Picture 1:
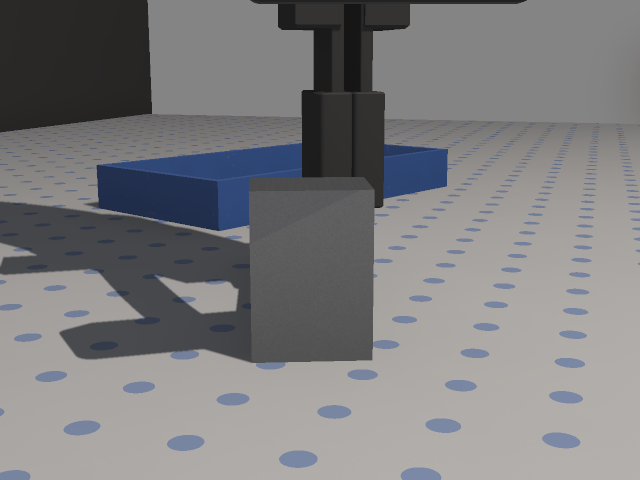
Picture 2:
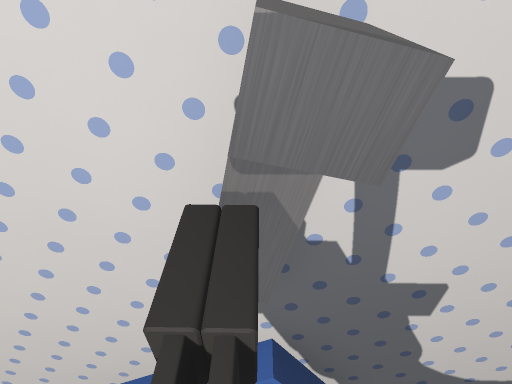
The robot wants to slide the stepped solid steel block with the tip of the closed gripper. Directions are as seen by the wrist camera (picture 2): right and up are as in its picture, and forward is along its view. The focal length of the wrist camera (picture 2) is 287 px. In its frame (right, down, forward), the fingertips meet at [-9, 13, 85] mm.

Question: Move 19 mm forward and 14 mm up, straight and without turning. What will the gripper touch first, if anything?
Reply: The stepped solid steel block

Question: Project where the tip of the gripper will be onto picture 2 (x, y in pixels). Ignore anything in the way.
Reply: [231, 187]

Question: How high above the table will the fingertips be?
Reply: 8 mm

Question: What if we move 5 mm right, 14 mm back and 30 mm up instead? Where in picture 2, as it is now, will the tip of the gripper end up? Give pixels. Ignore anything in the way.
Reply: [239, 120]

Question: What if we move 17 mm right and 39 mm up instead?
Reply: [283, 102]

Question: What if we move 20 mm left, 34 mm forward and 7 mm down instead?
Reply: [183, 239]

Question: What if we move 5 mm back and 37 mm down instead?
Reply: [221, 371]

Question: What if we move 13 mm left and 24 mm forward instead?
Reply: [196, 224]
